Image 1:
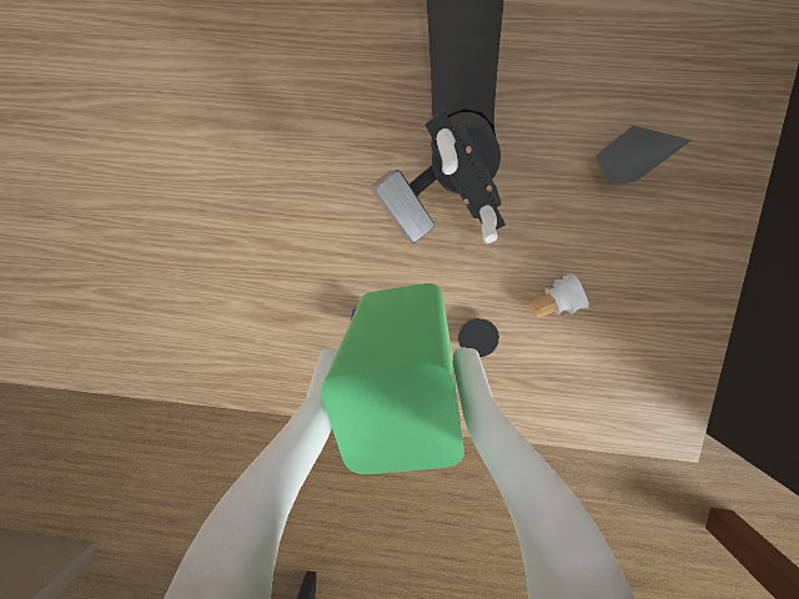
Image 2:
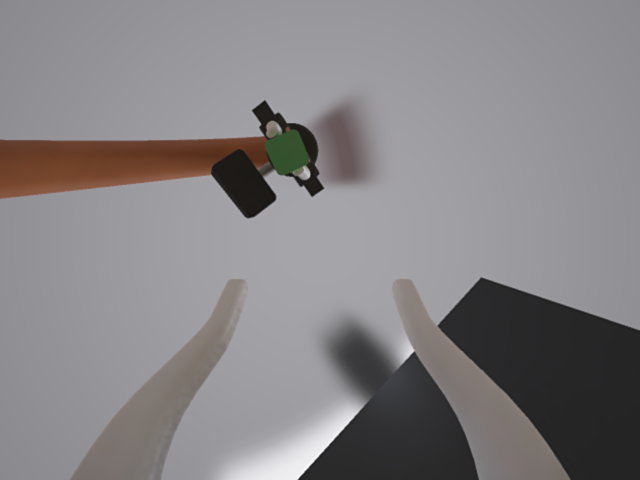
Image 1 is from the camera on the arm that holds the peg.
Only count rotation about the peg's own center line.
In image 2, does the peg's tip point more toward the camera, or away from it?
toward
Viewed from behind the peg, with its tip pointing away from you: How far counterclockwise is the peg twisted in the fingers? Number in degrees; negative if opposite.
11
